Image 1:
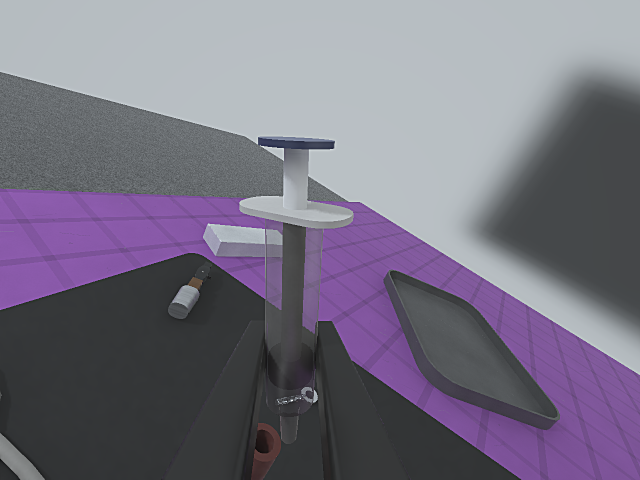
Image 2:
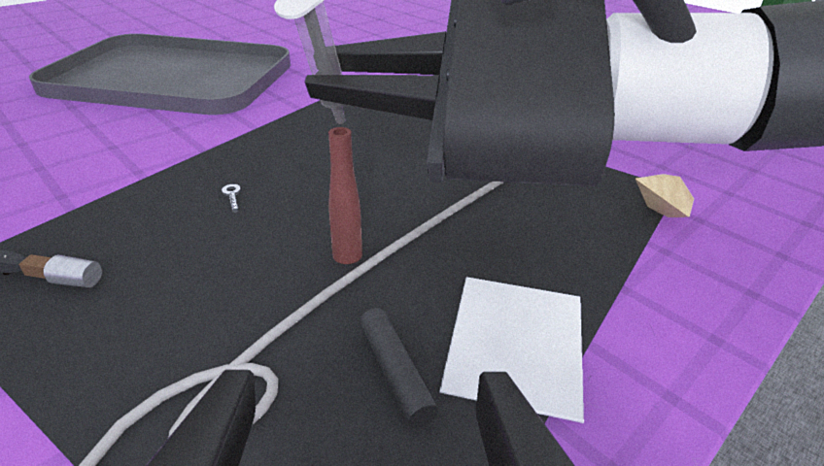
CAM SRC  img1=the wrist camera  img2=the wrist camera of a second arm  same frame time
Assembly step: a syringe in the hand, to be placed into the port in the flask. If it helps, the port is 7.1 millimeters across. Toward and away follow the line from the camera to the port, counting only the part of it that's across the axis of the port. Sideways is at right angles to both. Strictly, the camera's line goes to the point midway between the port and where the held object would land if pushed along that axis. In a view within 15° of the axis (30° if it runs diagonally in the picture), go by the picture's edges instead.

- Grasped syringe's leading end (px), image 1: (288,436)
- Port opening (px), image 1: (263,441)
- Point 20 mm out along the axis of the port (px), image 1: (289,395)
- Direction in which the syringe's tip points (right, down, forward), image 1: [-0.05, 0.94, 0.33]
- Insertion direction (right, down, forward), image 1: [-0.42, 0.84, 0.33]
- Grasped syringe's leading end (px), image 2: (340,120)
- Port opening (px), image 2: (339,132)
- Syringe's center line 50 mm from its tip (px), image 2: (317,39)
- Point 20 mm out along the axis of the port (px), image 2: (337,94)
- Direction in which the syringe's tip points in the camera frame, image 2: [0.09, 0.53, 0.84]
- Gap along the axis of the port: 3.1 mm
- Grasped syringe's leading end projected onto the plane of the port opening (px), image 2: (341,126)
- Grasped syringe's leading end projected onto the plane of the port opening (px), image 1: (284,443)
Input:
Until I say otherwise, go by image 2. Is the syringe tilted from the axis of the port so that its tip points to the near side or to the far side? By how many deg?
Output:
Far side, 20 deg
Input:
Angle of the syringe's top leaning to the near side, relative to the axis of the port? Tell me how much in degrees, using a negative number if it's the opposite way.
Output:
20
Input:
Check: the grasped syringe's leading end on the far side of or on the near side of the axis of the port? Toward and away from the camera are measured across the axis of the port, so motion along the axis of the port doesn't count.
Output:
Far side
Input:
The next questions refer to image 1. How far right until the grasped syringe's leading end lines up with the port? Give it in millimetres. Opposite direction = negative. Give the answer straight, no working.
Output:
-5.8
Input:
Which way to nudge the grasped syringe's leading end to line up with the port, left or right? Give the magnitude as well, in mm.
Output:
Left, 5.8 mm
